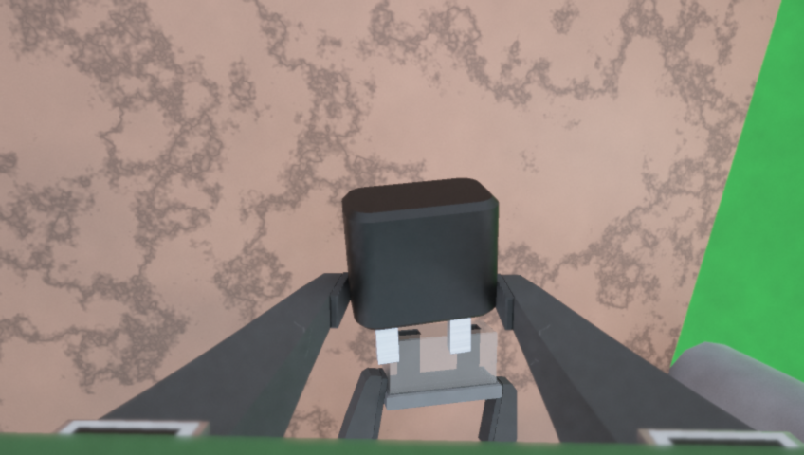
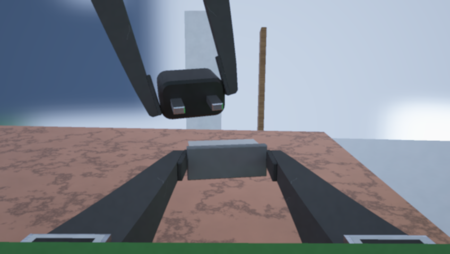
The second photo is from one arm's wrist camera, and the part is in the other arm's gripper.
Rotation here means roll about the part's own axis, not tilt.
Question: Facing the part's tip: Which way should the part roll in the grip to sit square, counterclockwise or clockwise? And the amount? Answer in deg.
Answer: 12 deg counterclockwise
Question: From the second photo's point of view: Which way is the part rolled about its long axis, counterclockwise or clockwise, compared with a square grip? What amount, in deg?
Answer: 12 deg clockwise
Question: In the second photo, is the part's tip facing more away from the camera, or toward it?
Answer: Toward
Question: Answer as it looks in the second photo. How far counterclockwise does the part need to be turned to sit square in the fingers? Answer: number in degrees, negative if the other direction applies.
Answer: 12
